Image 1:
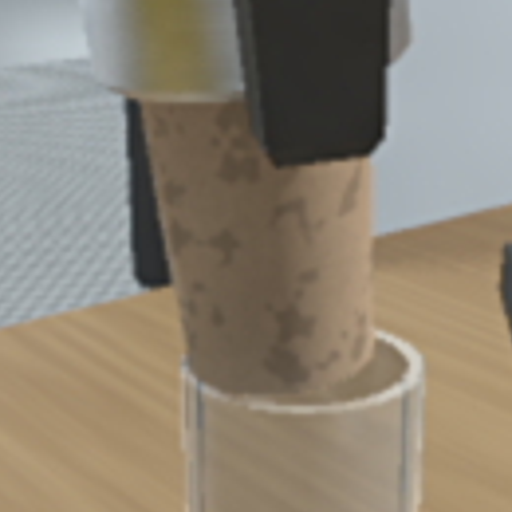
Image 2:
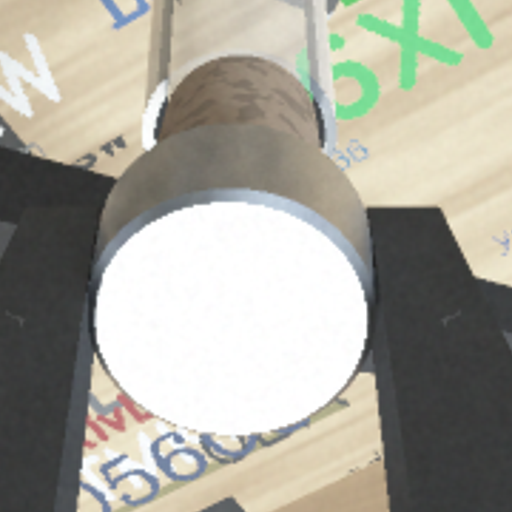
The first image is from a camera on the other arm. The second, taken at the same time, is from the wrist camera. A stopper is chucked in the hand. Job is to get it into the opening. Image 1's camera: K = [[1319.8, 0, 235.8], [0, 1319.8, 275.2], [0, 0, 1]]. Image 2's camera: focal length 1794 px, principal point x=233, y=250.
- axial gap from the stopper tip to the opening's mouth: 1.0 mm
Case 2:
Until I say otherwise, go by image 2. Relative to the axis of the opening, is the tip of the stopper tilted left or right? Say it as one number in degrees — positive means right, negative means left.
1
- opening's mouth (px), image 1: x=302, y=362
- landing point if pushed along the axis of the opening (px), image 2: x=240, y=120
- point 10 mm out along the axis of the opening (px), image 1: x=302, y=262
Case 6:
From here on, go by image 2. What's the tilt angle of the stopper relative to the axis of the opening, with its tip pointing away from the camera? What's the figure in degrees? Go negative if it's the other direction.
5
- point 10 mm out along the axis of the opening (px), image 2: x=239, y=181
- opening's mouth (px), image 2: x=239, y=135
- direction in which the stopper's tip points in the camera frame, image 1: [0.10, 0.93, 0.36]
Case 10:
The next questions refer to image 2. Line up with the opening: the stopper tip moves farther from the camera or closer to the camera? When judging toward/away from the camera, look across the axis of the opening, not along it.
farther
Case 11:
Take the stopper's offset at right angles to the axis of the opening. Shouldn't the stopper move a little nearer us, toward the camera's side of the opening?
No
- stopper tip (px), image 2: x=240, y=124
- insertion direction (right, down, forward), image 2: [0.00, -0.57, 0.82]
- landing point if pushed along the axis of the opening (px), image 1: x=280, y=363
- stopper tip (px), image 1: x=280, y=353
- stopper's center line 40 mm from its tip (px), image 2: x=231, y=302
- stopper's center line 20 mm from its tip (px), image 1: x=260, y=150
